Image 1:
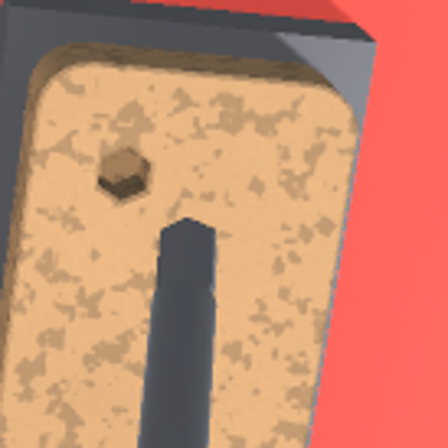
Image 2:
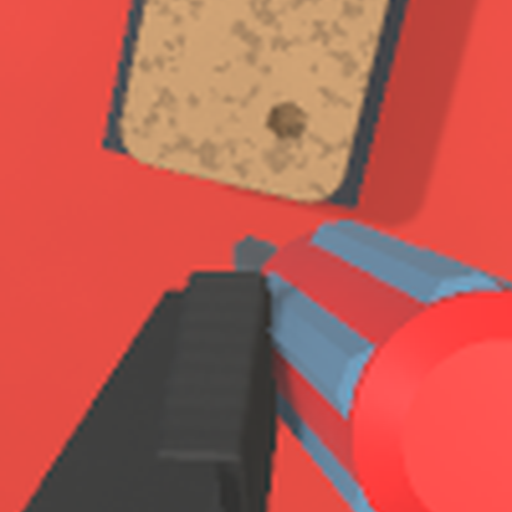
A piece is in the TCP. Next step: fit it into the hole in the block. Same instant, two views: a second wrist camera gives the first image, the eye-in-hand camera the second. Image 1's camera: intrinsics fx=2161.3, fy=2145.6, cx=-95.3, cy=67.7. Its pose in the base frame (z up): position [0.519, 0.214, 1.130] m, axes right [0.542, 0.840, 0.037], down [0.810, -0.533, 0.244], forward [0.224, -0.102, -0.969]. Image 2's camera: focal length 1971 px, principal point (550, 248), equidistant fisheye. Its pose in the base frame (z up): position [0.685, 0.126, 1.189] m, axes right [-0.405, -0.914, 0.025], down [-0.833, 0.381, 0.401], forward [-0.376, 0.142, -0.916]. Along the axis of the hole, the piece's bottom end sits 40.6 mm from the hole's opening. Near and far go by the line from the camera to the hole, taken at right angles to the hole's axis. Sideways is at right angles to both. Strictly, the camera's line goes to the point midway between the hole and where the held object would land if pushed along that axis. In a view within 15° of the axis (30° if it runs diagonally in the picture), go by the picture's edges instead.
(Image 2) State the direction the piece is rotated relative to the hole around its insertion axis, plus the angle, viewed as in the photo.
counterclockwise, 13°

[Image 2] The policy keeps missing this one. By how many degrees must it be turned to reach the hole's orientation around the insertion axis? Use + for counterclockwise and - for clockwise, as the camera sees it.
-13°

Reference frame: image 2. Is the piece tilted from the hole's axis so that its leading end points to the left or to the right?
Left

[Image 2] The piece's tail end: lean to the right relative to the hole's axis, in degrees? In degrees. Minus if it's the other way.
8

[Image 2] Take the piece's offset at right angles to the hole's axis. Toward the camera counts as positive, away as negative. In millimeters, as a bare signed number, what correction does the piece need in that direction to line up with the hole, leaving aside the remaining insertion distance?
5.8

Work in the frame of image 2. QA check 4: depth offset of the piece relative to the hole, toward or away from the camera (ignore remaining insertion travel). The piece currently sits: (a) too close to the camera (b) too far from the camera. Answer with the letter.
b

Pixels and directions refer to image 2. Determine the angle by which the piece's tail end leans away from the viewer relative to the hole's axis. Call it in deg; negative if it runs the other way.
-22

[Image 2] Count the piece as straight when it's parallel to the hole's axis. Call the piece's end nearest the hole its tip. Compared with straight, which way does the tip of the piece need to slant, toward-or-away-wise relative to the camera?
Toward the camera

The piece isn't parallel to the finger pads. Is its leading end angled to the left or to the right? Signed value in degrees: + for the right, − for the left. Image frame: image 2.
-13
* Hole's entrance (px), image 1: (124, 175)
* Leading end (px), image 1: (189, 238)
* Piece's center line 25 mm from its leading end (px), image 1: (175, 413)
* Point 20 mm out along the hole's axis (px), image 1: (149, 228)
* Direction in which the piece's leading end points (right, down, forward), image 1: [0.16, -0.56, 0.81]
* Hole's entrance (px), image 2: (286, 122)
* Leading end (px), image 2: (250, 255)
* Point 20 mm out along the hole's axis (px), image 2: (273, 167)
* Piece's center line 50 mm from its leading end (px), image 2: (298, 290)
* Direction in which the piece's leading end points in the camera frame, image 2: [-0.26, -0.08, 0.96]
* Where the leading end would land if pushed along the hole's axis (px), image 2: (278, 155)
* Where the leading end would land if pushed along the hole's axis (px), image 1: (131, 127)

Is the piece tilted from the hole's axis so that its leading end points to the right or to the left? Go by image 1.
Right

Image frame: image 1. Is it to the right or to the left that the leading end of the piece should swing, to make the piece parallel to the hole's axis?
Left

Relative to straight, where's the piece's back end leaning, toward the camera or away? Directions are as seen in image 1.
It's leaning away from the camera.

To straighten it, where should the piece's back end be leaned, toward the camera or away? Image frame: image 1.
It should be leaned toward the camera.
